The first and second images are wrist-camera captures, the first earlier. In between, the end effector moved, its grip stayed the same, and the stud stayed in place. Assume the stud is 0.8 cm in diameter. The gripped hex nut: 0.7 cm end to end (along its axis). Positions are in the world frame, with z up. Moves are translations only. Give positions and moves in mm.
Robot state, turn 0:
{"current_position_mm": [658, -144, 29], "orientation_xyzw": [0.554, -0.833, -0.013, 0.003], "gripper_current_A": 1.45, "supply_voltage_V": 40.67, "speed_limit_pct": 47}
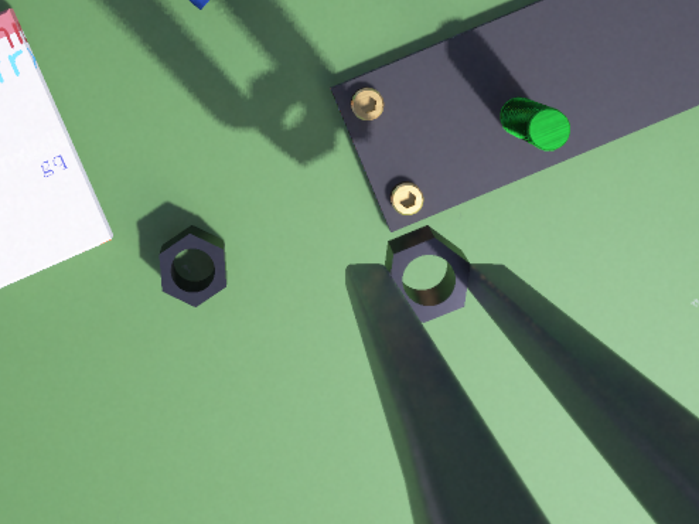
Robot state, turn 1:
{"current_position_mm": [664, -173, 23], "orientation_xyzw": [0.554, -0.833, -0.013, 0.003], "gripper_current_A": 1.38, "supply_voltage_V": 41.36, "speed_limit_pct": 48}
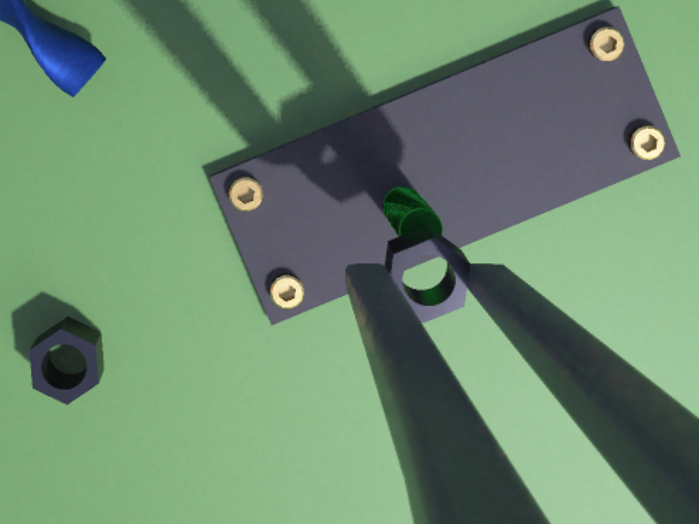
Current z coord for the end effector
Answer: 23 mm

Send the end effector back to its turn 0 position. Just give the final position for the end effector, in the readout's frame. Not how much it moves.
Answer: [658, -144, 29]
